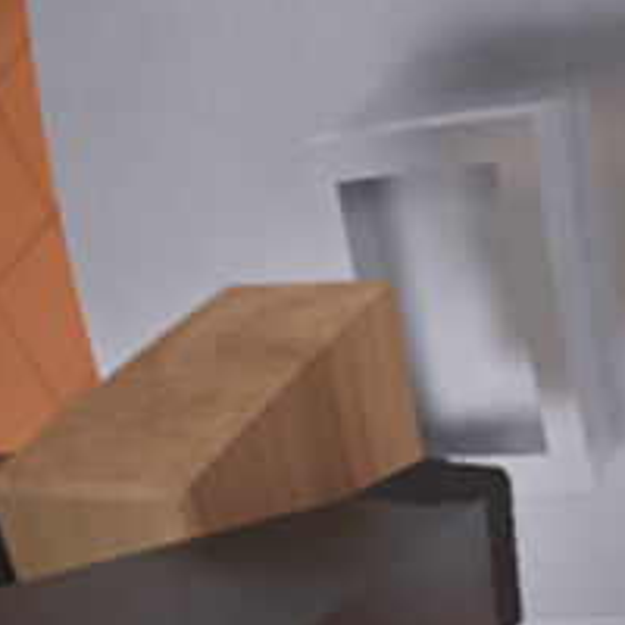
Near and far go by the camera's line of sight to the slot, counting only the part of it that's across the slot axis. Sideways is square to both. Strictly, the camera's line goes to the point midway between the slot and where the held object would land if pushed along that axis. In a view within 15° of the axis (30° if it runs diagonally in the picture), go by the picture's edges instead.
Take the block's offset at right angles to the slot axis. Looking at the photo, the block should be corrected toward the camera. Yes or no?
Yes
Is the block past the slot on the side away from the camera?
Yes
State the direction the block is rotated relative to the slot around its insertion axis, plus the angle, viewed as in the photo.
clockwise, 5°
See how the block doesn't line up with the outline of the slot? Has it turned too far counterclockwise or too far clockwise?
clockwise
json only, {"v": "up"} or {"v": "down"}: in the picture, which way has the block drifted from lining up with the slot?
{"v": "down"}
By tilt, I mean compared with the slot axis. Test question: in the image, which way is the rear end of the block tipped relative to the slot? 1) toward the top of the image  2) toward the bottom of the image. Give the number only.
2
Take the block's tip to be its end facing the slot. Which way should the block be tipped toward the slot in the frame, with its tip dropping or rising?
dropping
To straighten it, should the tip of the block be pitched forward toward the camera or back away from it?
The tip should be pitched forward toward the camera.
